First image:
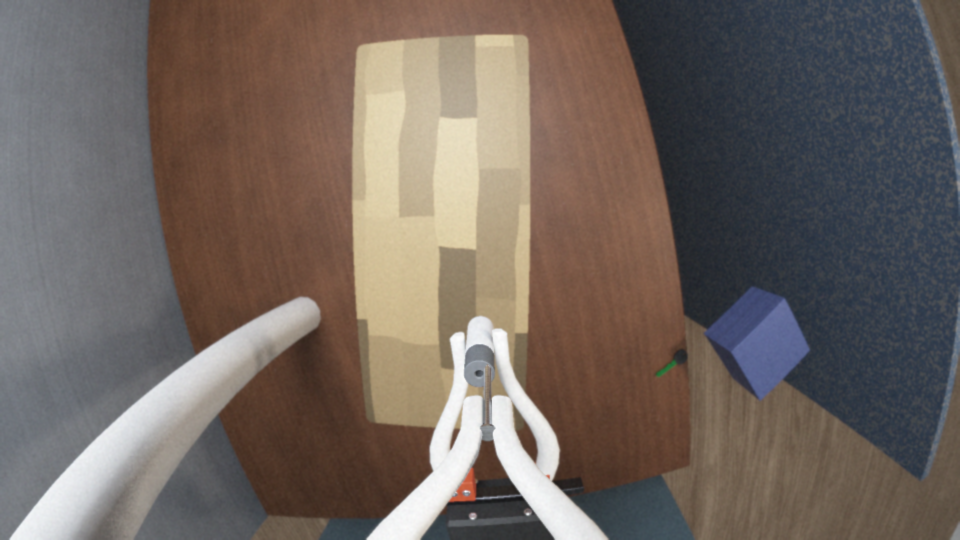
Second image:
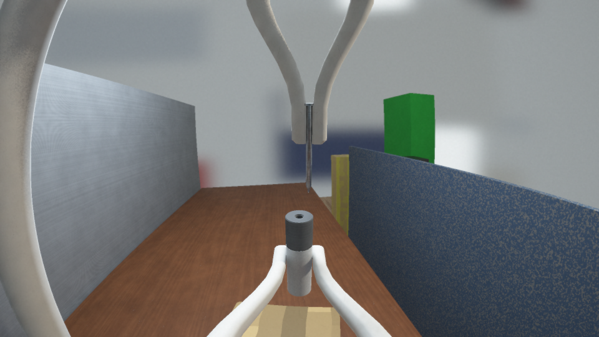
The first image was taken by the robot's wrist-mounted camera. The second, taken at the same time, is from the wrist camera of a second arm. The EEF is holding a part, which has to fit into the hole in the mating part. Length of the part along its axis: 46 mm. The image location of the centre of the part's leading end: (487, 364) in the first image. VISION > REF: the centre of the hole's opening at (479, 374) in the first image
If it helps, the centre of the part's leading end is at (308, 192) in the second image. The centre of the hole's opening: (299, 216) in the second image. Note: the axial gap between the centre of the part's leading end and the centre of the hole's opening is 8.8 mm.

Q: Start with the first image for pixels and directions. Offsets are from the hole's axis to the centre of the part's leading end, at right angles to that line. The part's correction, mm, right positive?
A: -4 mm
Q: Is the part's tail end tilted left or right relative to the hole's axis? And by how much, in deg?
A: 0 degrees
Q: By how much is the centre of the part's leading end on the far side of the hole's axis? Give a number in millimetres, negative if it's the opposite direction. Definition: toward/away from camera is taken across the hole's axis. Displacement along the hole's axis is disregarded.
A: -10
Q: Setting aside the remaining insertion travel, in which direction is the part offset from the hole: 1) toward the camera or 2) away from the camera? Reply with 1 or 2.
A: 1
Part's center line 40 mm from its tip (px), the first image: (487, 422)
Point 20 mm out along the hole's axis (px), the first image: (478, 399)
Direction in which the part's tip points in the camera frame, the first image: [0.02, -0.29, 0.96]
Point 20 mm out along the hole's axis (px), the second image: (299, 178)
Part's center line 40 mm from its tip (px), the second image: (309, 115)
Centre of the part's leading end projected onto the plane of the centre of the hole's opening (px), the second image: (308, 207)
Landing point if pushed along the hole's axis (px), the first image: (487, 354)
